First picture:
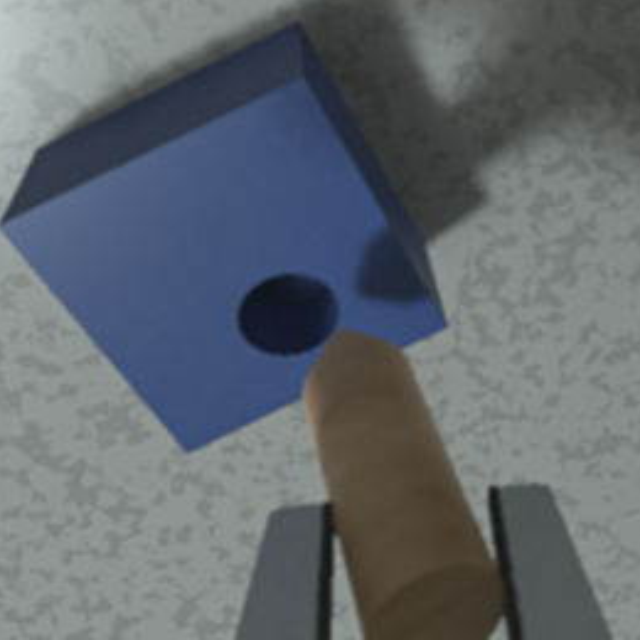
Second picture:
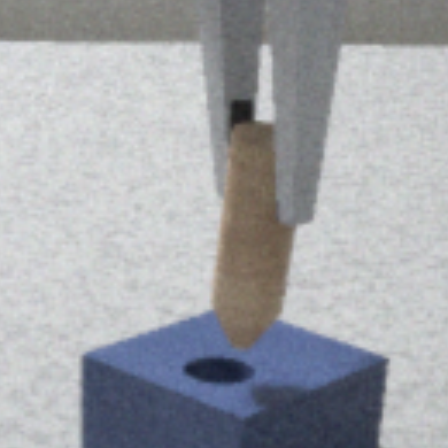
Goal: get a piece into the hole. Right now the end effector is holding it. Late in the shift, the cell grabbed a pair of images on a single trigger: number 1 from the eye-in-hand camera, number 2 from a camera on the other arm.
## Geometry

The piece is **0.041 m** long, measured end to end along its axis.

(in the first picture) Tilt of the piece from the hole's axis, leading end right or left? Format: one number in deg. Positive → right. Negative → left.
-7.8

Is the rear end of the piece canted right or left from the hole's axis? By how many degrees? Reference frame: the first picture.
7.8° right

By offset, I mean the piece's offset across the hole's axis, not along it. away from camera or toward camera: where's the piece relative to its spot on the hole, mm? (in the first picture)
toward camera, 0.8 mm

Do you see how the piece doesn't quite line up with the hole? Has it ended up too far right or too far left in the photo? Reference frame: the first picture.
It's ended up too far right.

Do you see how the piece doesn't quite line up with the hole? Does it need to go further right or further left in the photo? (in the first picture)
It needs to go further left.
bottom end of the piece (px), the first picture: (344, 342)
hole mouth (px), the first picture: (288, 315)
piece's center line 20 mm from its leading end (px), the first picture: (381, 452)
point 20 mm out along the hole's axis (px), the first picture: (292, 420)
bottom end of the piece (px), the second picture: (240, 344)
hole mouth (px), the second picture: (219, 370)
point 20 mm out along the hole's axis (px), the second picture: (224, 273)
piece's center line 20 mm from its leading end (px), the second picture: (254, 248)
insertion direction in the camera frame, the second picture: [-0.04, 0.86, 0.51]
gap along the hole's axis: 8.0 mm
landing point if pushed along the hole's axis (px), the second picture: (238, 383)
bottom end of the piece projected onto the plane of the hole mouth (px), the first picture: (340, 304)

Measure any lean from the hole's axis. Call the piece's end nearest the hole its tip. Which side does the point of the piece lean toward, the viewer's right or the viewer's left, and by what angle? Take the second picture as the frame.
The viewer's left, 4.1°
